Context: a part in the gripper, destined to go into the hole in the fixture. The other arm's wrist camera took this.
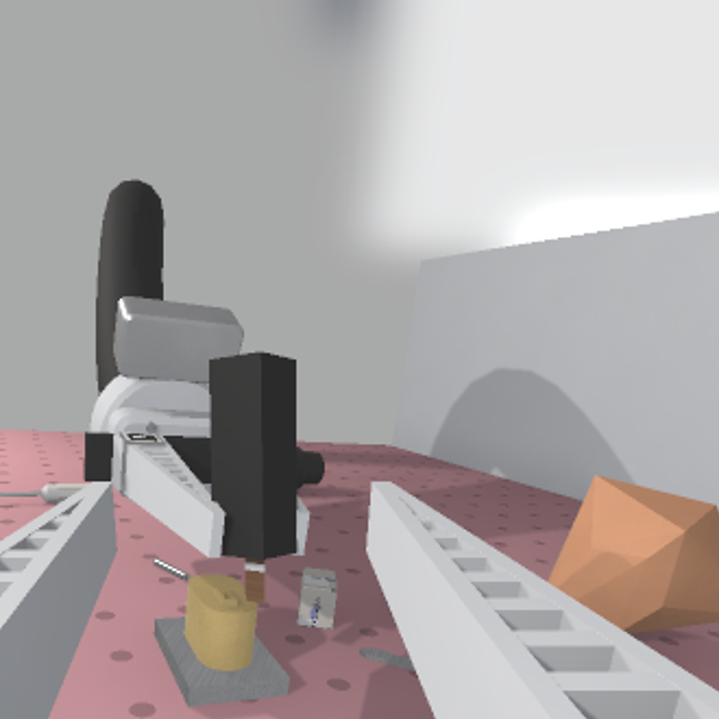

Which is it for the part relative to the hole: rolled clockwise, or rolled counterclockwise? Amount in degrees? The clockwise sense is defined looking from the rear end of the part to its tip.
Hard to tell from this view: probably between 26° counterclockwise and 69° counterclockwise. A closer look or another angle would help.

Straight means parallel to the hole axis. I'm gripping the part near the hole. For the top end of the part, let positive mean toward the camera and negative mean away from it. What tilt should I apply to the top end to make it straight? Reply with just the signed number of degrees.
10

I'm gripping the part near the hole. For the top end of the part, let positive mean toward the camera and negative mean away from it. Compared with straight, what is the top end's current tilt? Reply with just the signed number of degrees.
-10

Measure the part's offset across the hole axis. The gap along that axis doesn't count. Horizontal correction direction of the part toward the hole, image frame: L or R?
L

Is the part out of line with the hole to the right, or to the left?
right

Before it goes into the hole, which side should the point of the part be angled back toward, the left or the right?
It should be angled back toward the left.

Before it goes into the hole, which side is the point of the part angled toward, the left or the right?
It's angled toward the right.

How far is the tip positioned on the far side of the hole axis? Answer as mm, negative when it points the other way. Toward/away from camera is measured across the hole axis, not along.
-11.3

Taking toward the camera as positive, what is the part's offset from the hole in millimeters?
11.3 mm

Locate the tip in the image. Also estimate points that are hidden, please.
[256, 601]

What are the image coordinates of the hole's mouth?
[225, 594]

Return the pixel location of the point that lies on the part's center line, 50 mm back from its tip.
[254, 453]

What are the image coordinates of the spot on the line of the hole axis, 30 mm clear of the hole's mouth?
[232, 513]

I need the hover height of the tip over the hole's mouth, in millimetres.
3.0 mm

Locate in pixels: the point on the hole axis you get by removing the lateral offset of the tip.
[226, 586]

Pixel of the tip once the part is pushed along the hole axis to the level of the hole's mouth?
[255, 609]

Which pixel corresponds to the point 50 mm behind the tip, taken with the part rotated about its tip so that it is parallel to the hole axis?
[271, 455]
